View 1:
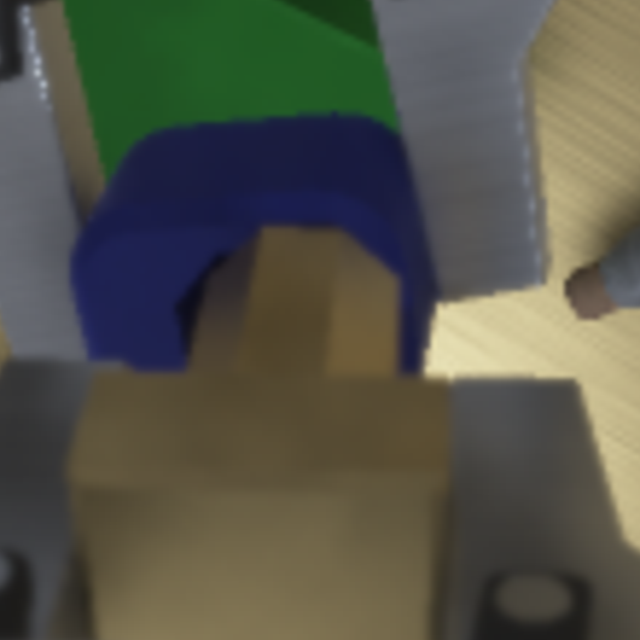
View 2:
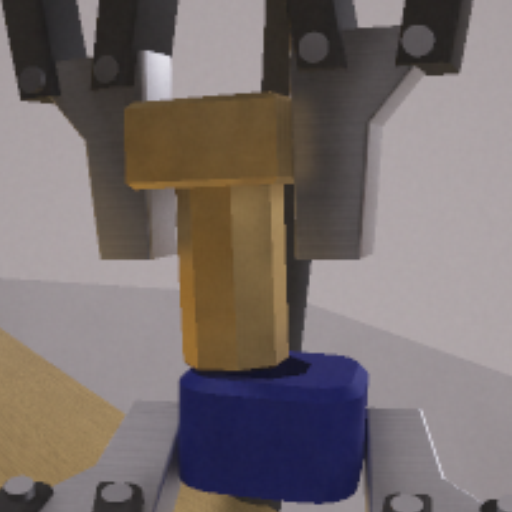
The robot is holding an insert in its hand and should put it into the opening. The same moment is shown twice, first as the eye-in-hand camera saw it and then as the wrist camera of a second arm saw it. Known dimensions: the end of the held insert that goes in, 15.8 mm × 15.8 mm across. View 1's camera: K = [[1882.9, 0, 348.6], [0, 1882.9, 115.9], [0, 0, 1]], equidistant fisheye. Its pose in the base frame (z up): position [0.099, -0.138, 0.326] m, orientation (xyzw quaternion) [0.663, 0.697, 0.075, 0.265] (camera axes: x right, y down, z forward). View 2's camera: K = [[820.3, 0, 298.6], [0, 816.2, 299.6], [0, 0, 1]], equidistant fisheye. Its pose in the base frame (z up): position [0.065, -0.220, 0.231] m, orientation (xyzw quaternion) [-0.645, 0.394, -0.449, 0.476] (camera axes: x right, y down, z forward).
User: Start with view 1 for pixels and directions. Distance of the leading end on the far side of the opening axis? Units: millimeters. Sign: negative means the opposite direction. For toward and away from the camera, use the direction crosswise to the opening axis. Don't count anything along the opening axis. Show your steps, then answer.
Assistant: View 1: leading end at [304, 307], opening at [271, 333]
View 2: leading end at [236, 362], opening at [260, 364]
Let g be the gap along the axis, d the offset away from view 1's camera, and s the offset to the right in view 1
s ≈ 2.0 mm
In view 1 it looks -2.9 mm out along the axis: 0.52 g + 0.85 d - 0.01 s = -2.9
In view 2 it looks 0.2 mm out along the axis: 0.97 g + 0.21 d + 0.15 s = 0.2
Solving: g = 0.7 mm, d = -3.8 mm
Final answer: -3.8
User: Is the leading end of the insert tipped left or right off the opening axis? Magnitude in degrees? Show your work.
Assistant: Leading end at [304, 307]
30 mm back along its center line: [275, 519]
If it were straight, that would be at [241, 512]
The difference has a component of 34.6 px right
At about 14.17 px/mm, that's 34.6 / 14.17 = 2.4 mm
Its back end leans asin(2.4 / 30) = 5° that way, so its leading end points left
Final answer: Left, 5°
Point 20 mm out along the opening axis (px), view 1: [228, 462]
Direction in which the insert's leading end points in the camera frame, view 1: [0.05, -0.41, 0.91]
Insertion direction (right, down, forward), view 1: [0.13, -0.39, 0.91]
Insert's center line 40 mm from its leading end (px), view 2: [227, 114]
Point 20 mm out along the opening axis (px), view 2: [264, 244]
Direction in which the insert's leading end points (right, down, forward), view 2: [0.03, 0.99, 0.14]
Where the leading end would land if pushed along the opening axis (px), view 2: [236, 367]
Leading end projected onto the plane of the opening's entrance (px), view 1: [306, 303]
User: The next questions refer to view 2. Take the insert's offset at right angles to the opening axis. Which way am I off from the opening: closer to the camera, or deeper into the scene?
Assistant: Closer to the camera.
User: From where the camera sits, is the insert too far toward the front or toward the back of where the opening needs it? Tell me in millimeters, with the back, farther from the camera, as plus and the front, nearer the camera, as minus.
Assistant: -1.9 mm
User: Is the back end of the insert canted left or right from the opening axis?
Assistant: Left
